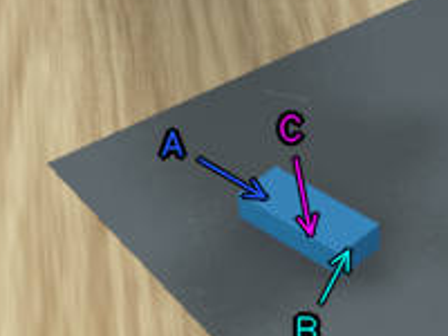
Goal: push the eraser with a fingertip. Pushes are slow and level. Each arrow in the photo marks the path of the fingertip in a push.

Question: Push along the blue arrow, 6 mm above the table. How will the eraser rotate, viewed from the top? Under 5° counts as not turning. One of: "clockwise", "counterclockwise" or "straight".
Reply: straight
